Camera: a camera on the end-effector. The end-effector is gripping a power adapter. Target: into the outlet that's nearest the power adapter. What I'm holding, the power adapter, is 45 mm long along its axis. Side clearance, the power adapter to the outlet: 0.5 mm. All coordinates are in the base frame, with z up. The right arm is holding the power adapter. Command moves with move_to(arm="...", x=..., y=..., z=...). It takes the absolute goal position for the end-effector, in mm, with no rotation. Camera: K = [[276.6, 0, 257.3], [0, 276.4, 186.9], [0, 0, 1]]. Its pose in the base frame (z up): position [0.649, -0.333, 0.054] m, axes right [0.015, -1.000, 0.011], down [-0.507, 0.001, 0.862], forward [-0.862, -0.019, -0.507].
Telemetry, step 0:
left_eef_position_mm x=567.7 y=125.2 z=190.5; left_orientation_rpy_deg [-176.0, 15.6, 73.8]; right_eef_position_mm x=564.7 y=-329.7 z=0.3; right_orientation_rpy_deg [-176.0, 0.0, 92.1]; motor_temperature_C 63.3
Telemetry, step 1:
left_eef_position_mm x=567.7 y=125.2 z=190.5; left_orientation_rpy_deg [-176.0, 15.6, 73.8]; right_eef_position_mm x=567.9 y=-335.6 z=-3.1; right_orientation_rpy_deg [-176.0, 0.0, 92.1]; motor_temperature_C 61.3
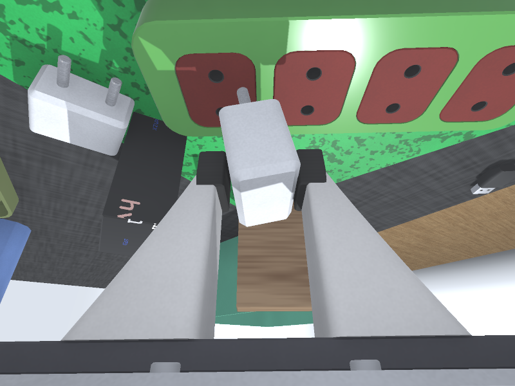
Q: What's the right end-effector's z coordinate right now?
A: -3.1 mm
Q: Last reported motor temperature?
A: 61.3 C
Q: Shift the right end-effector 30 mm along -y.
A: move_to(arm="right", x=567.9, y=-365.6, z=-3.1)
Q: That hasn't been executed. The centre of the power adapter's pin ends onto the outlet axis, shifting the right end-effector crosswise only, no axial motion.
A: move_to(arm="right", x=569.4, y=-325.4, z=-3.1)
